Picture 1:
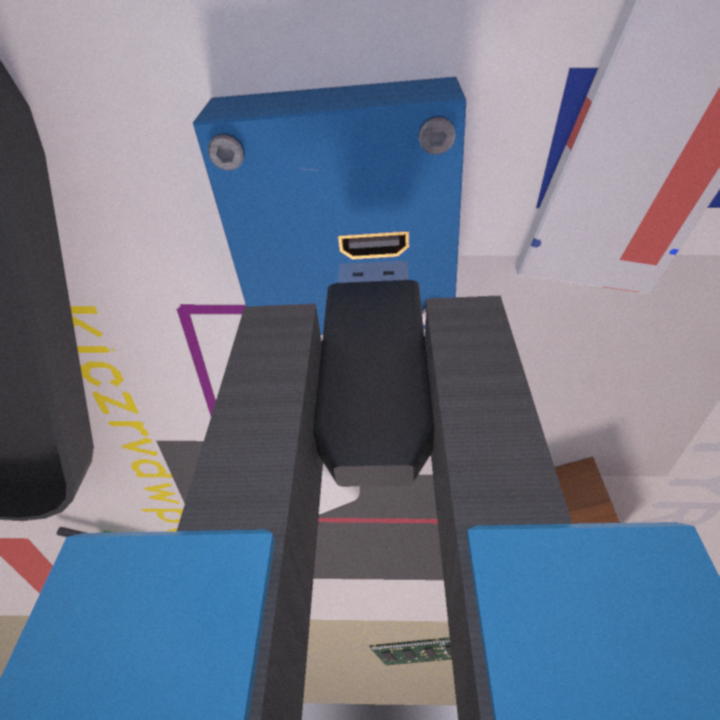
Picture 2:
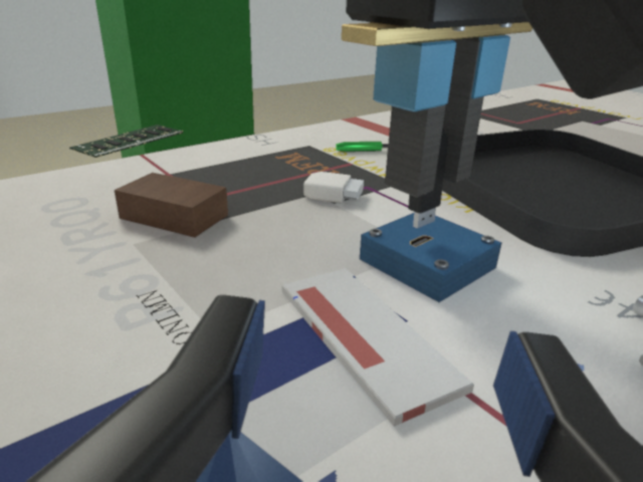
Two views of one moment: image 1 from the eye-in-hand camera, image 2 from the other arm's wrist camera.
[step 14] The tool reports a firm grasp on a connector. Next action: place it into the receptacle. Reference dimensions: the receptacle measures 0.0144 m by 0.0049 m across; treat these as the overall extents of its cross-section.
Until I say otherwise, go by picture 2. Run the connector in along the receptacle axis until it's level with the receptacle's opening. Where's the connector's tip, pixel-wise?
(420, 240)
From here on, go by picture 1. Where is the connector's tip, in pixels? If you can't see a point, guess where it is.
(373, 270)
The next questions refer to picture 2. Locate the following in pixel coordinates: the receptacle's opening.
(420, 240)
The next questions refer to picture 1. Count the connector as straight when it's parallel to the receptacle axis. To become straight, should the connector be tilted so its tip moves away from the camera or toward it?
It should be tilted so its tip moves away from the camera.
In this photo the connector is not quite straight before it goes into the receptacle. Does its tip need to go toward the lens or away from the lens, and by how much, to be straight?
Away from the lens, 2°
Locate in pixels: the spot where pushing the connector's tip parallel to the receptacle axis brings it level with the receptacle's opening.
(373, 246)
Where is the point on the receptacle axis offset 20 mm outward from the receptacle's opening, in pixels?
(374, 298)
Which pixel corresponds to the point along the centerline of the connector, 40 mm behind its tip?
(374, 422)
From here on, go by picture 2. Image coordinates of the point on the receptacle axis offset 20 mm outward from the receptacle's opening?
(425, 206)
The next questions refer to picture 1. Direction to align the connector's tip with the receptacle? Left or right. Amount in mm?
right, 0.1 mm
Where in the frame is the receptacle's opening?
(374, 245)
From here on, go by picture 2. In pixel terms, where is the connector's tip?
(422, 223)
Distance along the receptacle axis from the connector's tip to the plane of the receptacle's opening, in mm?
9.9 mm
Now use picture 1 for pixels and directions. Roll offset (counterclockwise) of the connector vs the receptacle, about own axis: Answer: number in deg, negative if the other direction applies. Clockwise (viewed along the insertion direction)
-1
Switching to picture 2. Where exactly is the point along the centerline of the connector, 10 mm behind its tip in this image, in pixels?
(424, 205)
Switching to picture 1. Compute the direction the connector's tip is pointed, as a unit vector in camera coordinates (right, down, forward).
[0.02, -0.71, 0.70]
